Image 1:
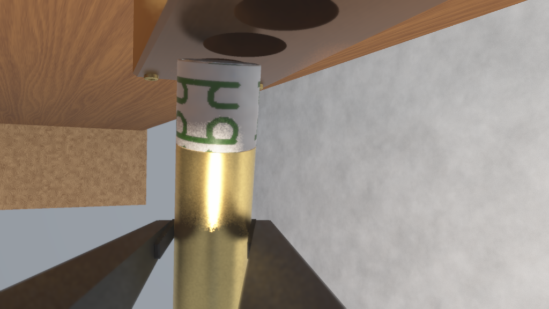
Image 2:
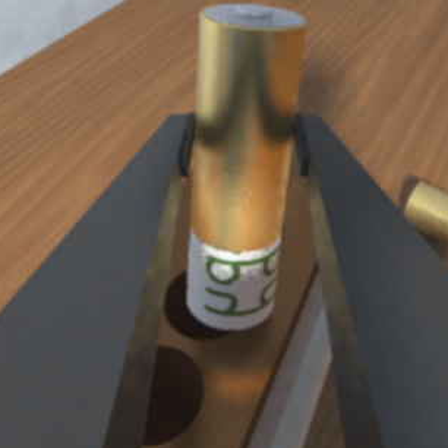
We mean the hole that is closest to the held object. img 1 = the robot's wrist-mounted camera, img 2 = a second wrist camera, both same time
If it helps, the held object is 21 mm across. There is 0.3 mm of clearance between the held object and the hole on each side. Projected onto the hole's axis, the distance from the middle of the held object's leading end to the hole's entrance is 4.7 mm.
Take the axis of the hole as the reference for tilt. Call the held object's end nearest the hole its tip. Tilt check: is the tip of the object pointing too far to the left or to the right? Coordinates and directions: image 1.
right

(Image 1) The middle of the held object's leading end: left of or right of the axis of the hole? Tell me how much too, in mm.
Left, 6.4 mm

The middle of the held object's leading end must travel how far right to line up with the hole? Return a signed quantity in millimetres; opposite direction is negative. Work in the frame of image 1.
6.4

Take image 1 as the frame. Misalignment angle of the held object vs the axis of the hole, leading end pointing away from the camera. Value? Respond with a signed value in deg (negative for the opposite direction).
-16

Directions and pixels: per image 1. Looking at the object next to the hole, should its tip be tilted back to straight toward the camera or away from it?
Its tip should be tilted back away from the camera.

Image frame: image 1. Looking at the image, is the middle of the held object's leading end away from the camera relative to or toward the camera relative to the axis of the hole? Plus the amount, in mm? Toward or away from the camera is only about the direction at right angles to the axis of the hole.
Toward, 2.1 mm

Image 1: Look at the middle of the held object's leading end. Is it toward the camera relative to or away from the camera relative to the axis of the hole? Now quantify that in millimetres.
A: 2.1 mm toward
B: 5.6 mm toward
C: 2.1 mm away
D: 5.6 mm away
A
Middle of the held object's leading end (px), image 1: (219, 61)
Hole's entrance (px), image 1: (245, 45)
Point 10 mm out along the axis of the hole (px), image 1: (244, 84)
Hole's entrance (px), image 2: (206, 300)
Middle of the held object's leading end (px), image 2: (230, 298)
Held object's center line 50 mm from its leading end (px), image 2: (246, 108)
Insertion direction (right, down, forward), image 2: [-0.02, 0.79, 0.62]
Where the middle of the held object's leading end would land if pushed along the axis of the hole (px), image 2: (230, 309)
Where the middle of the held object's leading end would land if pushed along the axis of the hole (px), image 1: (220, 42)
